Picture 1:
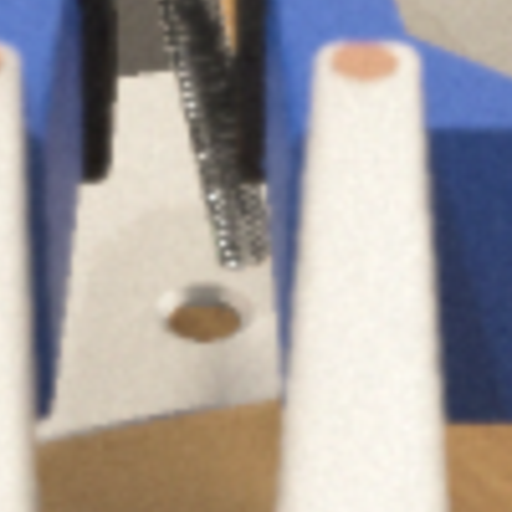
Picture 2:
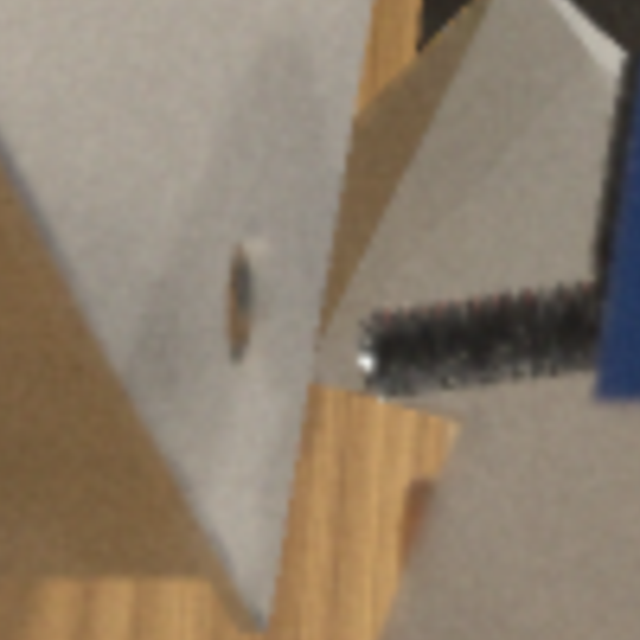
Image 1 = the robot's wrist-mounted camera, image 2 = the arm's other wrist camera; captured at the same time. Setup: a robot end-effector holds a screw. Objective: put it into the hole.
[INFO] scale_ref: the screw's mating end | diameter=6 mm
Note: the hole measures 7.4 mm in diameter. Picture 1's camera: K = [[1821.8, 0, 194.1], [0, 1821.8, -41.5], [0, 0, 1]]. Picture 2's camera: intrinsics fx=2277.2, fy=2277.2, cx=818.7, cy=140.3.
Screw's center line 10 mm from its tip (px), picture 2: (530,333)
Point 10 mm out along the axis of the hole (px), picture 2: (416,306)

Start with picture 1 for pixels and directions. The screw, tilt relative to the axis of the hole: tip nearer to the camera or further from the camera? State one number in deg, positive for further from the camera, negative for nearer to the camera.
0
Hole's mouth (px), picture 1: (204,312)
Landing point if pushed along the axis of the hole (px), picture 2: (262,355)
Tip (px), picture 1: (245,254)

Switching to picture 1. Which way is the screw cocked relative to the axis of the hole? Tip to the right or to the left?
Right

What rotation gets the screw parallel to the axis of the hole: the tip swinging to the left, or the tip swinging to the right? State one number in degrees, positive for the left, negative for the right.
11
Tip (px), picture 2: (373,355)
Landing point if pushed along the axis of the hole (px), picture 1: (244,312)
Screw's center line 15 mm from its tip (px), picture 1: (216,123)
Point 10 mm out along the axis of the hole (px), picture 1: (204,226)

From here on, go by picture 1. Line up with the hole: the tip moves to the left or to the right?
Left

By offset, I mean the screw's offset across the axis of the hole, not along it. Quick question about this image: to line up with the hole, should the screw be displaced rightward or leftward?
It should be displaced leftward.
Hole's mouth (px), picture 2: (251,305)

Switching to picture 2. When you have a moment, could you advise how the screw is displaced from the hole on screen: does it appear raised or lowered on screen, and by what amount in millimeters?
Lowered, 3.0 mm

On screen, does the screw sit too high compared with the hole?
No
